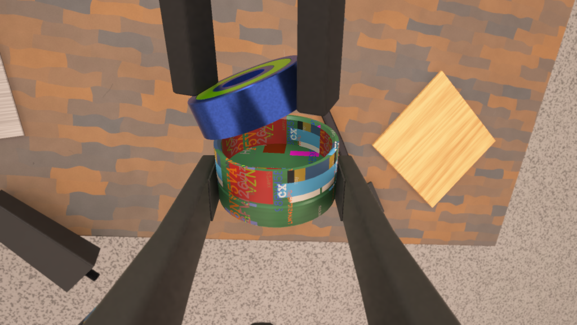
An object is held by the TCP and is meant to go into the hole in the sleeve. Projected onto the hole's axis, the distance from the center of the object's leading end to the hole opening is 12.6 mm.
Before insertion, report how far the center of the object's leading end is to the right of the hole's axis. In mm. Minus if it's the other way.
-6.6
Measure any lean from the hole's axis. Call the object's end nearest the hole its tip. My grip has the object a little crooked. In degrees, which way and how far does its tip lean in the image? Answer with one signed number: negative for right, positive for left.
-19.9°
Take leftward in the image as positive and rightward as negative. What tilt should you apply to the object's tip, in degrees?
19.9°
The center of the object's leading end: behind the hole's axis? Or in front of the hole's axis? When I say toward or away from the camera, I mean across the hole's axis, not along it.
In front
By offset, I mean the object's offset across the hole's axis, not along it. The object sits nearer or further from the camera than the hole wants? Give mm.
Nearer, 3.9 mm.
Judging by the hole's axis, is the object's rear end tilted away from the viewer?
Yes
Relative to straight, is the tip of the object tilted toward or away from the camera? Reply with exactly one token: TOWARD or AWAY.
TOWARD
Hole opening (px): [276, 139]
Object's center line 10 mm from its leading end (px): [246, 85]
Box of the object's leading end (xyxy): [203, 88, 312, 139]
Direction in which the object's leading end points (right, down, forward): [0.35, 0.86, 0.36]
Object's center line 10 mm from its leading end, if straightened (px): [256, 85]
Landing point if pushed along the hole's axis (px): [259, 144]
